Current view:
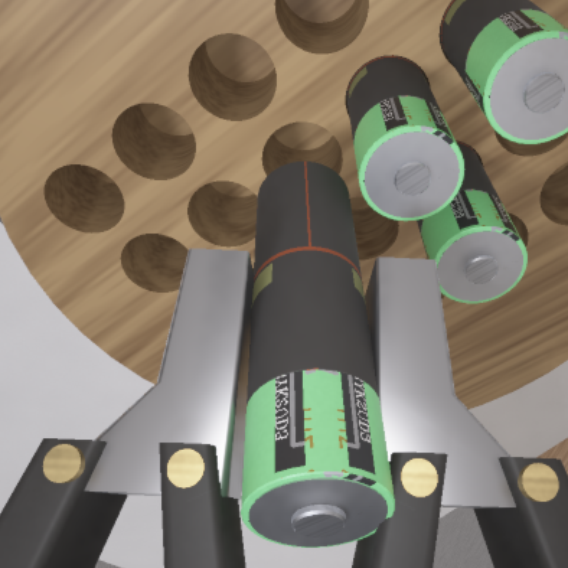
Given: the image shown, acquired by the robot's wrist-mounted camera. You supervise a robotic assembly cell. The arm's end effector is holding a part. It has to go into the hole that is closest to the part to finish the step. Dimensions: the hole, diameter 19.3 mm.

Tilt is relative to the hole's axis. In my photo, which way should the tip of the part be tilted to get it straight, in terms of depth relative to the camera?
Away from the camera
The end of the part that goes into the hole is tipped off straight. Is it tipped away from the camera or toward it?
toward
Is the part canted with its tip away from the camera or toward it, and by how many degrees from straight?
Tip toward the camera, 5.6°
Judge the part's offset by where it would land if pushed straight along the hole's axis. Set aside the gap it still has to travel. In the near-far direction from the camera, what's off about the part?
It's too near the camera.
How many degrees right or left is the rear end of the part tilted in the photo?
2.0° right.
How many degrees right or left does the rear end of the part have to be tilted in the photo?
2.0° left.
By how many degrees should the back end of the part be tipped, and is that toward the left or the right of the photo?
2.0°, toward the left.
